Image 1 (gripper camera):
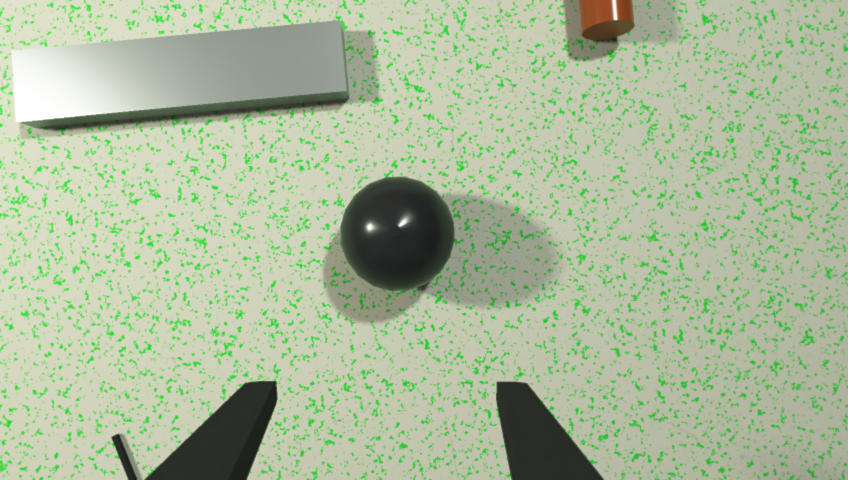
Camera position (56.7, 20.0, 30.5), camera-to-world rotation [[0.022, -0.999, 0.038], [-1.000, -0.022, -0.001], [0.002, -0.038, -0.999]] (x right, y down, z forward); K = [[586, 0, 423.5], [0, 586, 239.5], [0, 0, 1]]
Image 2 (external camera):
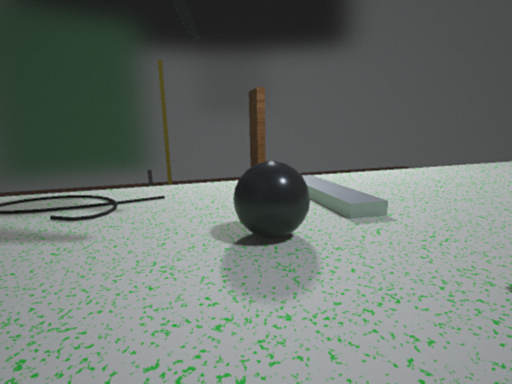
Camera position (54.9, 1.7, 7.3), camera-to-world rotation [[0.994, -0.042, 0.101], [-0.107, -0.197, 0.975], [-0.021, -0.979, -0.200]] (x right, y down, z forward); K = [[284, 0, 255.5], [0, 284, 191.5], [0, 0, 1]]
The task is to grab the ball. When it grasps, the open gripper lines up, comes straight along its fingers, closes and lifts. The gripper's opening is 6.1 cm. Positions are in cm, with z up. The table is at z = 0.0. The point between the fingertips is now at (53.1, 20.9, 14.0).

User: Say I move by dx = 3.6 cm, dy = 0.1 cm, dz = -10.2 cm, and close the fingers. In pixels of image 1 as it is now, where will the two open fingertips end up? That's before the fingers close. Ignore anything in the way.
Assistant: (332, 261) and (466, 262)

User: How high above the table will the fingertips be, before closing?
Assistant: 3.8 cm

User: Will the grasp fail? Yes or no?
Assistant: Yes

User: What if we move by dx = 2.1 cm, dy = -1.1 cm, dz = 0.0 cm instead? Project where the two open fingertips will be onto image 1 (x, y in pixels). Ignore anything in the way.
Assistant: (319, 316) and (537, 316)

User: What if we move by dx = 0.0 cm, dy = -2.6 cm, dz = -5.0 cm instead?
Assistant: (383, 361) and (551, 361)

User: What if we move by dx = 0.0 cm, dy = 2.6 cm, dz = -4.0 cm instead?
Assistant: (230, 362) and (406, 363)

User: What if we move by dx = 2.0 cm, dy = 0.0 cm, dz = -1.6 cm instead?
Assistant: (291, 313) and (491, 313)

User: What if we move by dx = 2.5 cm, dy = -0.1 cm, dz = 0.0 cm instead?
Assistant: (282, 300) and (500, 300)

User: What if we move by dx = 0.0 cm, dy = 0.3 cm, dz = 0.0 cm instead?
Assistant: (265, 389) and (484, 389)

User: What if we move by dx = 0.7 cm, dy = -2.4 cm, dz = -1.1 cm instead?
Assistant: (368, 360) and (573, 360)
